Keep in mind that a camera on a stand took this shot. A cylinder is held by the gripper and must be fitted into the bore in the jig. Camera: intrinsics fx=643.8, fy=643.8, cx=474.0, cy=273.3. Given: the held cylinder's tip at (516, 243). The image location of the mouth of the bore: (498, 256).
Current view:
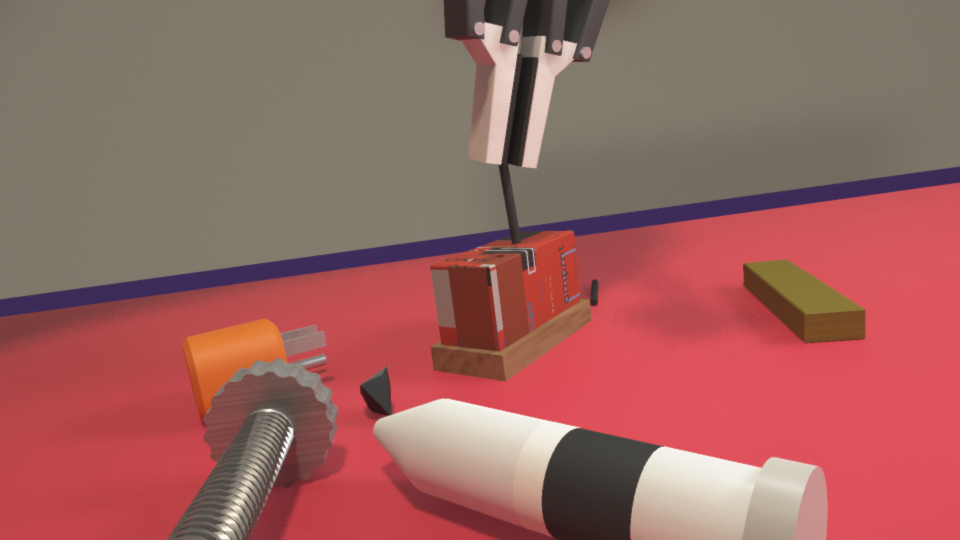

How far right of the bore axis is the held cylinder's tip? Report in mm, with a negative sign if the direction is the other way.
8.3
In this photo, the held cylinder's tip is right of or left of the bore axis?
Right
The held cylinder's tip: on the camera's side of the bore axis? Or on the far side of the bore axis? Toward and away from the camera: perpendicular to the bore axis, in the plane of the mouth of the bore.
Far side
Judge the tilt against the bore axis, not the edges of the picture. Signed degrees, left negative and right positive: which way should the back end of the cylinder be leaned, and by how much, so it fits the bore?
+3.3°
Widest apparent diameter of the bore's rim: 11 px
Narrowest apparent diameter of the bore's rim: 2 px
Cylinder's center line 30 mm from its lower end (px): (504, 173)
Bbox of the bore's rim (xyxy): [492, 255, 503, 257]
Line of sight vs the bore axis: 78.6°
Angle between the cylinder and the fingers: 19.1°
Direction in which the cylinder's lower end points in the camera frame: [0.18, 0.97, 0.13]
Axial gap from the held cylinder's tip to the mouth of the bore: 3.6 mm
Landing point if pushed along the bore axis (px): (517, 252)
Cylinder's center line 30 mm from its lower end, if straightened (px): (508, 172)
